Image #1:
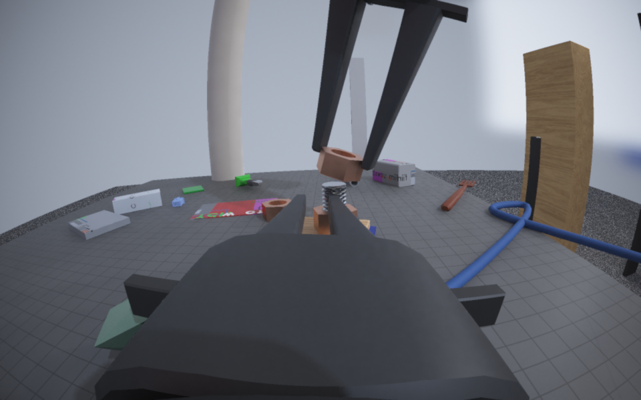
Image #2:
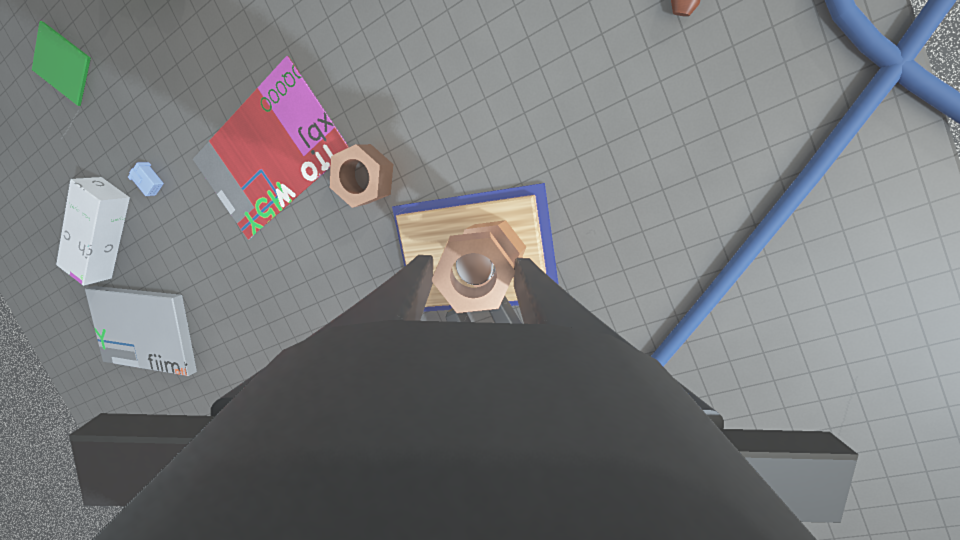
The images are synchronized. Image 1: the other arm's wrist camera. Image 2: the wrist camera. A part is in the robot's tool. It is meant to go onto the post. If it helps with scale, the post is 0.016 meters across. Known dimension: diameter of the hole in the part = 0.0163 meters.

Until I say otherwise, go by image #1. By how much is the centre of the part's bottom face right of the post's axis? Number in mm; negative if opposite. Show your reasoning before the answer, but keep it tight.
Leading end at (337, 173), post at (333, 183)
Gap along the axis ≈ 6.2 mm
Pushed straight on, it lands at (337, 183)
Its miss has a component of 3.9 px right
Scale that way ≈ 1.58 px/mm
Offset = 3.9 / 1.58 = 2.5 mm
=> +2.5
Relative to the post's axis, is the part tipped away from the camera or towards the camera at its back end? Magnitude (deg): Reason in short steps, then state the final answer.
If it were straight, the part would be seen about 81° from end-on
It's seen about 75° from end-on
Its back end leans 81 - 75 = 6° towards the camera, so its leading end points away from the camera
=> 6° towards
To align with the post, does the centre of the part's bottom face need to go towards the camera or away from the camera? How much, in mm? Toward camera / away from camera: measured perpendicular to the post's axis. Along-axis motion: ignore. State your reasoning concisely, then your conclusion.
Image #1: leading end at (337, 173), post at (333, 183)
Image #2: leading end at (473, 266), post at (473, 266)
Let g be the gap along the axis, d the offset away from image #1's camera, and s the offset to the right in image #1
s ≈ 2.5 mm
In image #1 it looks 6.2 mm out along the axis: 0.98 g + 0.2 d = 6.2
In image #2 it looks 0.0 mm across the axis (down is positive): -0.96 d + 0.29 s = 0.0
Solving: g = 6.2 mm, d = 0.8 mm
=> 0.8 mm towards
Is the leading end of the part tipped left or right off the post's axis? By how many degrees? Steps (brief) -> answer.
Leading end at (337, 173)
10 mm back along its center line: (341, 158)
If it were straight, that would be at (337, 158)
The difference has a component of 4.7 px right
At about 1.61 px/mm, that's 4.7 / 1.61 = 2.9 mm
Its back end leans asin(2.9 / 10) = 17° that way, so its leading end points left
=> 17° left
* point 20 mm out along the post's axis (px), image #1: (332, 152)
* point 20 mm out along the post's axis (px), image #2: (456, 280)
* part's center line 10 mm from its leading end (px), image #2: (473, 273)
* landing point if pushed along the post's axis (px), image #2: (478, 262)
